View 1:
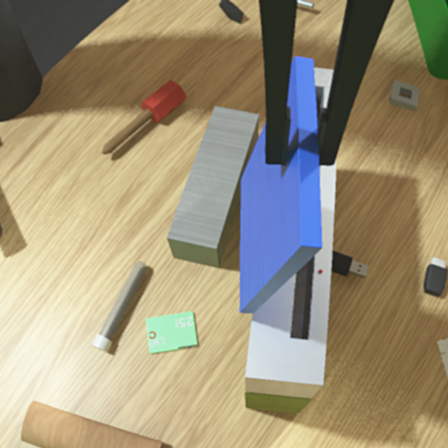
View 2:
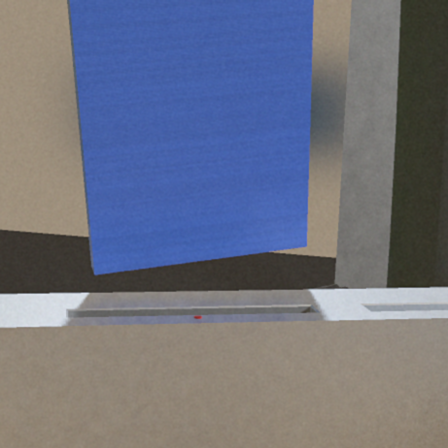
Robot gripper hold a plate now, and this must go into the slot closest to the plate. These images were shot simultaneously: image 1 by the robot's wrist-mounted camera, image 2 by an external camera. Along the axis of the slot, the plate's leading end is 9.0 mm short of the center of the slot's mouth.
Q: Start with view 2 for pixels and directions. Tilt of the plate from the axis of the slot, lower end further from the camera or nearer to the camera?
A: Further
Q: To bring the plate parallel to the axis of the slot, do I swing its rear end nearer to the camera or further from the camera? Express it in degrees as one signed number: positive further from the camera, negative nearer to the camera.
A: 12
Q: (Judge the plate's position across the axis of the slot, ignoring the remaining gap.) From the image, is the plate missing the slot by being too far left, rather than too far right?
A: No
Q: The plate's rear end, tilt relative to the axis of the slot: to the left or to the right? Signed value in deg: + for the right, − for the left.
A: -3
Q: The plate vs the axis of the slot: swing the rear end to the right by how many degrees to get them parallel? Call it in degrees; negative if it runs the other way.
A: 3
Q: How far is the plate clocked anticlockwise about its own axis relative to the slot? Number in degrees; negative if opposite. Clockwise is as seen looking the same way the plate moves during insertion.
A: 6
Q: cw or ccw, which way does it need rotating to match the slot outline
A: cw
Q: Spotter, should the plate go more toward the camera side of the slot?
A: Yes
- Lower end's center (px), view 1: (246, 243)
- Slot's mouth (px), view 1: (305, 269)
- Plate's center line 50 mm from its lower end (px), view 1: (273, 199)
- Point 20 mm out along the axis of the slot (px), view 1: (309, 252)
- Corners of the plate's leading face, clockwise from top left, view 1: (241, 179), (253, 180), (252, 313), (239, 313)
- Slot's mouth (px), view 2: (193, 310)
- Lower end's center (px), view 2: (201, 256)
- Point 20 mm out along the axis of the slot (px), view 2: (195, 235)
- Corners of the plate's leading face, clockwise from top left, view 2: (91, 267), (299, 239), (306, 247), (94, 275)
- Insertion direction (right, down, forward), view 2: [-0.02, 0.97, 0.23]
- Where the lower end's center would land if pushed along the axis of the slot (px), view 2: (200, 286)
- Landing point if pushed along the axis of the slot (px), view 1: (246, 251)
